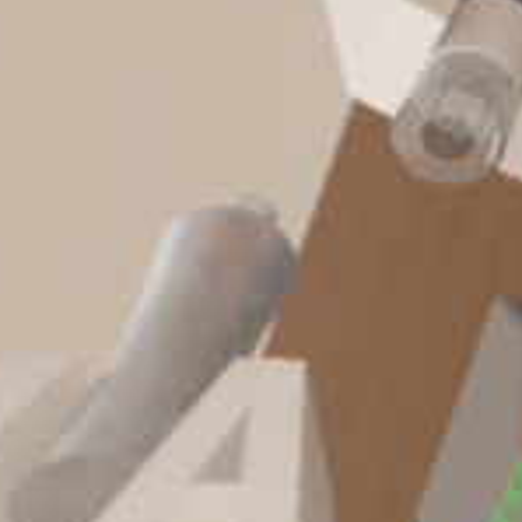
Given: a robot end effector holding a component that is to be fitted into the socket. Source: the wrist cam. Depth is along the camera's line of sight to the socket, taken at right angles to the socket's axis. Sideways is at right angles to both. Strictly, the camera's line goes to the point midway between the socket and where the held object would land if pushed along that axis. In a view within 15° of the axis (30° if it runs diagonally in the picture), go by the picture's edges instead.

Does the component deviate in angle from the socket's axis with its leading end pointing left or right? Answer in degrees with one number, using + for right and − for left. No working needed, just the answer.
-5

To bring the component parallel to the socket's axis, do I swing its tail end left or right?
Left

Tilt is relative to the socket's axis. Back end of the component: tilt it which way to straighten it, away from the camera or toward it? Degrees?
Away from the camera, 4°

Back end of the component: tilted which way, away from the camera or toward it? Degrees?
Toward the camera, 4°

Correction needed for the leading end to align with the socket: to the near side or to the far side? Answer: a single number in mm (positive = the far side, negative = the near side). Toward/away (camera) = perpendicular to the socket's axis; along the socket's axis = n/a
-14

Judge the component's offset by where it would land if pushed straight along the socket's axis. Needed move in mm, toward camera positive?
14 mm
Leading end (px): (252, 212)
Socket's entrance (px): (448, 140)
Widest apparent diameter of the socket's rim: 54 px
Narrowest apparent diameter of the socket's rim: 44 px
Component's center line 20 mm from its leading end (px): (186, 350)
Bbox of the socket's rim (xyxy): [421, 117, 474, 162]
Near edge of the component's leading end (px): (262, 193)
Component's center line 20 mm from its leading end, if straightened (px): (156, 353)
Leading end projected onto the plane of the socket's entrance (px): (262, 197)
